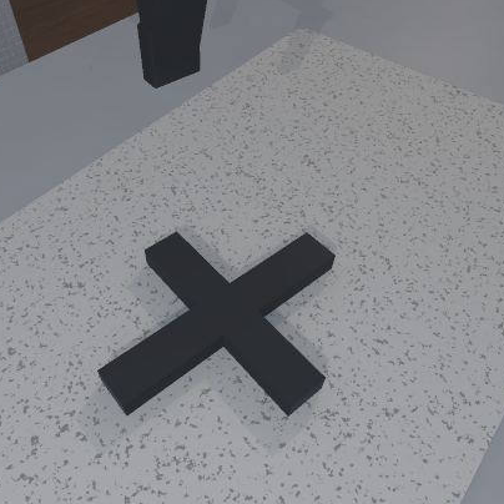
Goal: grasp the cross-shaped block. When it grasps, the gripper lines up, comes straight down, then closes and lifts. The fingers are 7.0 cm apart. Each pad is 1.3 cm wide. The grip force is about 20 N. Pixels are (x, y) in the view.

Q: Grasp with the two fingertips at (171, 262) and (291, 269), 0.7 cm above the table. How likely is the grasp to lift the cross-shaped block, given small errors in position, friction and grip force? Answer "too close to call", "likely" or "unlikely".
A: unlikely
